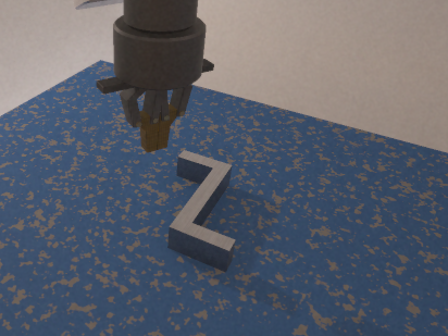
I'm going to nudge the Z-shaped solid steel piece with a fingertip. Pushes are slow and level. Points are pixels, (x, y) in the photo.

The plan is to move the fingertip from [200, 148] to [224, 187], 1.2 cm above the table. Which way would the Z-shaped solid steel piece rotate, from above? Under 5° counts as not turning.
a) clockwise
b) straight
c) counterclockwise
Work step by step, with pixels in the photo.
In the photo, it goes mostly down.
The center of mass is at [202, 203].
The push's line passes right of the center of mass.
Pushing down, right of the center of mass, turns it clockwise.
Answer: a
